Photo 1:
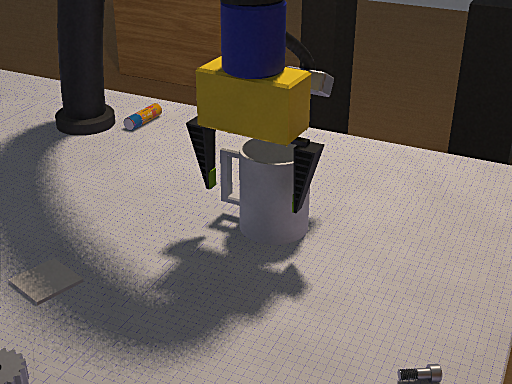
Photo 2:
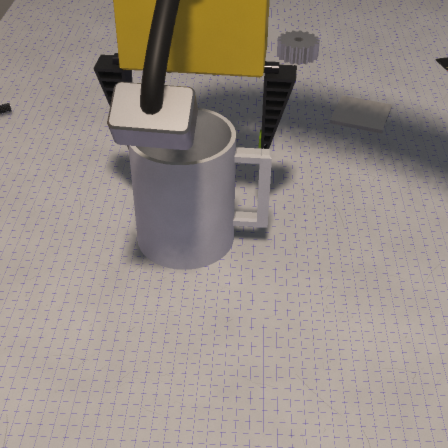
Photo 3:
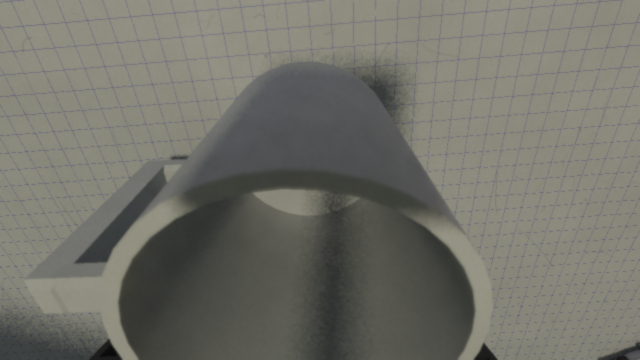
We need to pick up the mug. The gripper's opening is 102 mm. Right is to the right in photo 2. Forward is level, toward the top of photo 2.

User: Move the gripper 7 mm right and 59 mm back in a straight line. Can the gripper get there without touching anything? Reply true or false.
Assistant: false
